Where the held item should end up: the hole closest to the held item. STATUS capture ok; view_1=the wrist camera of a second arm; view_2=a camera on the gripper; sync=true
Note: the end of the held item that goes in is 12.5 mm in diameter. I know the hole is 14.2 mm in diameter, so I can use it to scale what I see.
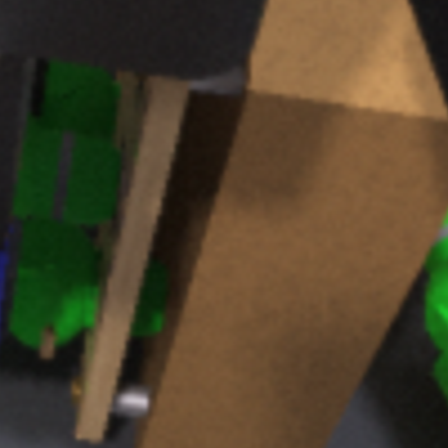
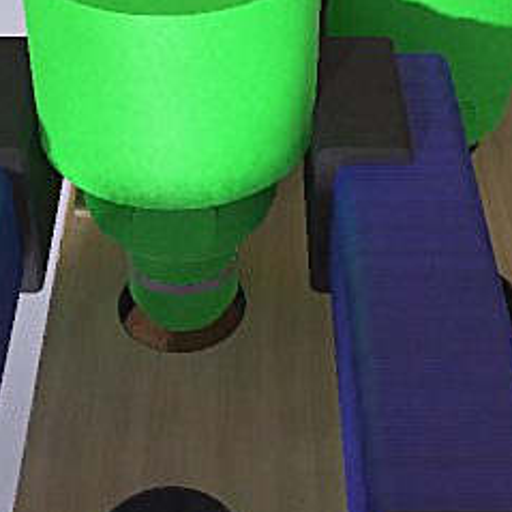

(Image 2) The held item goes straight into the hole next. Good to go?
Yes. It's lined up and straight, so push it straight in.
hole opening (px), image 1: (117, 184)
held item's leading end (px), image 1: (116, 184)
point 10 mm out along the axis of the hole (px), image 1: (48, 173)
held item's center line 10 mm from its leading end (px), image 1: (47, 173)
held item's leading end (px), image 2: (184, 299)
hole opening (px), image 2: (181, 304)
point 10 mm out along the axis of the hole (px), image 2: (179, 240)
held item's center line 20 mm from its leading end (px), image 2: (179, 165)
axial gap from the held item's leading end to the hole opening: 0 mm
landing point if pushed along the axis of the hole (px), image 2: (184, 300)
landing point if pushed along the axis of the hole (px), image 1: (117, 184)
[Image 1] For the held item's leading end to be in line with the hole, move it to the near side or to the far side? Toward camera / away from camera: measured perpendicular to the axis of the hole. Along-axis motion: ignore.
near side
